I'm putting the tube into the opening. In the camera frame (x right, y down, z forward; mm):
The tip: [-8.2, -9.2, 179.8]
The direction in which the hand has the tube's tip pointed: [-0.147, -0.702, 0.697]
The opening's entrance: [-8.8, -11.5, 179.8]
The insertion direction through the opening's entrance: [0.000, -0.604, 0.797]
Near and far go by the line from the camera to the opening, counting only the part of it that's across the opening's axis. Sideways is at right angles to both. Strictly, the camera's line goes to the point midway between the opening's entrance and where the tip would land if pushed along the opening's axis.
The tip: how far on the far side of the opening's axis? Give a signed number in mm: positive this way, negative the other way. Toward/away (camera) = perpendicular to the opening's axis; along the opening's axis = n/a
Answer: 1.8

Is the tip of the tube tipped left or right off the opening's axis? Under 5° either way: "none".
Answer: Left

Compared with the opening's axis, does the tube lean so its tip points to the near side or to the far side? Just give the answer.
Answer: Near side

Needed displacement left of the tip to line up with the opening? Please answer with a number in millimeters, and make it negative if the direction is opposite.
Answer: 0.7
